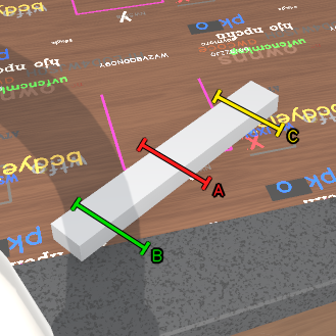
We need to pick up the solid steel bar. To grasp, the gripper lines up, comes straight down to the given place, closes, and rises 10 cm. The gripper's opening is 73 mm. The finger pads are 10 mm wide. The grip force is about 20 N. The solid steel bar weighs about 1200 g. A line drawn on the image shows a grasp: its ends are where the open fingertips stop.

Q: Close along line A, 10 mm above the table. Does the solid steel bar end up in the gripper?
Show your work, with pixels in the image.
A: Open fingertips: (141, 144) and (206, 183)
Way in: clear.
The fingers overlap it by 8 mm from their tips.
Width at the pads: 33 mm
Once gripped, the pads press on it head-on.
Weight: about 1200 g
Center of mass: (175, 161), 4 mm horizontally from the middle of where it's gripped
The pads can hold that.
Answer: Yes
